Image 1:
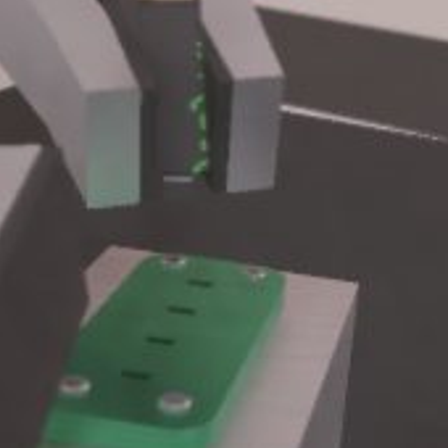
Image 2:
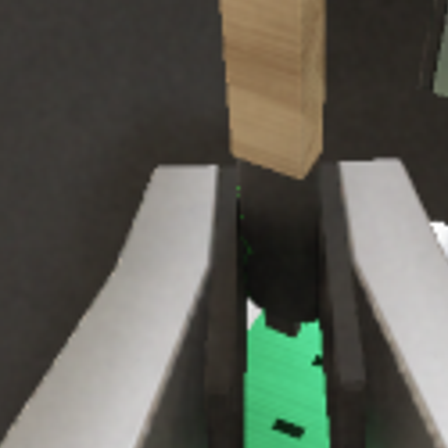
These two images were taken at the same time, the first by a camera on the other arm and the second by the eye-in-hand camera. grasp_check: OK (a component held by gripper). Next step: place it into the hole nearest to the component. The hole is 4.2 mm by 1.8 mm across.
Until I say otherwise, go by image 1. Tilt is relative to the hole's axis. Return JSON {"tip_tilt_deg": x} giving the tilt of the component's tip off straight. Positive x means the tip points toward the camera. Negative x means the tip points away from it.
{"tip_tilt_deg": 2}

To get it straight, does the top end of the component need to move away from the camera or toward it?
Toward

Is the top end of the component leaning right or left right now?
Left

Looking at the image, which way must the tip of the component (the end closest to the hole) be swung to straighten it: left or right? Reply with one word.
left

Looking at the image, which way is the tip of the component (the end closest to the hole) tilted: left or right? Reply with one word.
right

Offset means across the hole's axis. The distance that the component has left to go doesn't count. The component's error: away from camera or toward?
Toward the camera.

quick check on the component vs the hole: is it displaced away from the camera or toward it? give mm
toward the camera, 1.7 mm

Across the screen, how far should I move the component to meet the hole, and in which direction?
1.1 mm to the right

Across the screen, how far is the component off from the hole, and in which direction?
1.1 mm to the left

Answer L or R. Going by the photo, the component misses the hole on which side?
L
